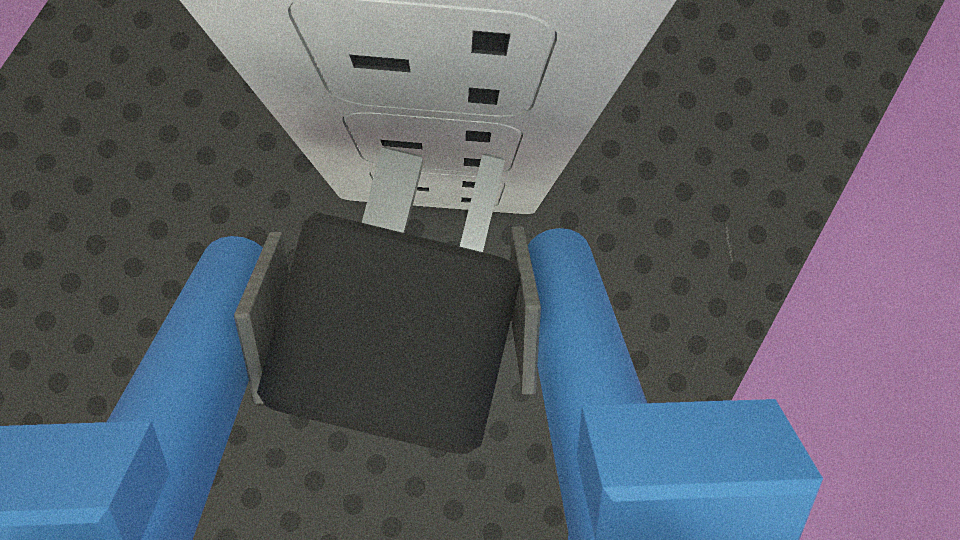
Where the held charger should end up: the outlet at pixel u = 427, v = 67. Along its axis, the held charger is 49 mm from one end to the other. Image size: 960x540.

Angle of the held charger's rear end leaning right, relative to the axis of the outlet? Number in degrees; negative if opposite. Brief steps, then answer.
Leading end at x=441, y=162
30 mm back along its center line: x=403, y=315
If it were straight, that would be at x=429, y=319
The difference has a component of 26.4 px left
At about 5.37 px/mm, that's 26.4 / 5.37 = 4.9 mm
Its rear end leans asin(4.9 / 30) = 9° that way, so its leading end points right
Final answer: -9
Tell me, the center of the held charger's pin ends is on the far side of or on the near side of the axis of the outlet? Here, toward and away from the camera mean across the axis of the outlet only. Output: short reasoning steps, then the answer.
Leading end at x=441, y=162, outlet at x=427, y=67
Gap along the axis ≈ 9.6 mm
Pushed straight in, it lands at x=445, y=113
Its miss has a component of 43.6 px to the far side
Scale that way ≈ 1.98 px/mm
Offset = 43.6 / 1.98 = 22.0 mm
Final answer: far side
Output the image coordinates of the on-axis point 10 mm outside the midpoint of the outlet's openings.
x=422, y=128
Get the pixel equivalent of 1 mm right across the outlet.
6.3
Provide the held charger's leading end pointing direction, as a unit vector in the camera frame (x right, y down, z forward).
[0.23, -0.97, 0.10]
